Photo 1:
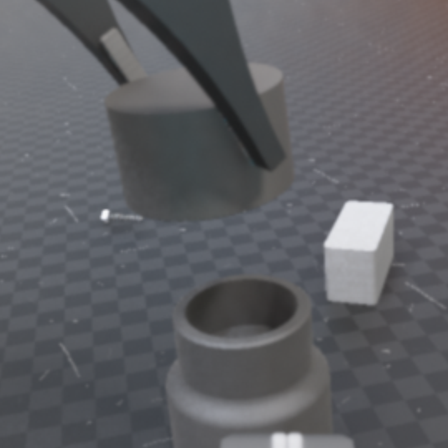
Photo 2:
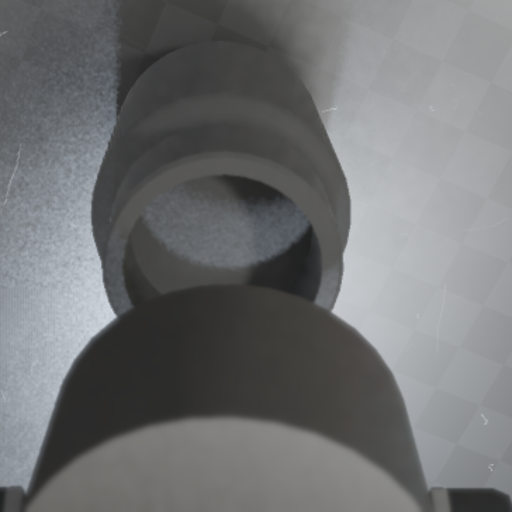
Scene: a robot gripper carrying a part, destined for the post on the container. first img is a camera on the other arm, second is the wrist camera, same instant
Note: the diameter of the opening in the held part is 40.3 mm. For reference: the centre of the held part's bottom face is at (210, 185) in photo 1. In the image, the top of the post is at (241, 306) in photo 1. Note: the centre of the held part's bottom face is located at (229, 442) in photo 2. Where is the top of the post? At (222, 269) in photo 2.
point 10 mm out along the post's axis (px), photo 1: (238, 274)
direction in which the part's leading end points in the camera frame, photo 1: [0.12, 0.92, 0.36]
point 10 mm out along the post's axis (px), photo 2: (223, 296)
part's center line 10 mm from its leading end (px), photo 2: (228, 496)
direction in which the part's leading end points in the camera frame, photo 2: [0.04, -0.35, 0.93]
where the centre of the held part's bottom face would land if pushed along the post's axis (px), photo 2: (225, 305)
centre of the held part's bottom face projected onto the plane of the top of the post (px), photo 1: (223, 315)

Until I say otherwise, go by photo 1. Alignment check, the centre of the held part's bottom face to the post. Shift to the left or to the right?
right

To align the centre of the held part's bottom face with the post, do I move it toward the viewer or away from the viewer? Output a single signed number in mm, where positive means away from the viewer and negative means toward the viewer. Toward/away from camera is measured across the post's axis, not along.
3.6

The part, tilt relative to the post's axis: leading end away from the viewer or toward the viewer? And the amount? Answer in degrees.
0°

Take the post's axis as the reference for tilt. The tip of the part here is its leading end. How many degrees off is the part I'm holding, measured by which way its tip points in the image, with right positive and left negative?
3°

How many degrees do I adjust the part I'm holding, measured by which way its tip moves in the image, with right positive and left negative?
-3°

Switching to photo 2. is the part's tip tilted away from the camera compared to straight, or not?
no

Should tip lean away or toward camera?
away
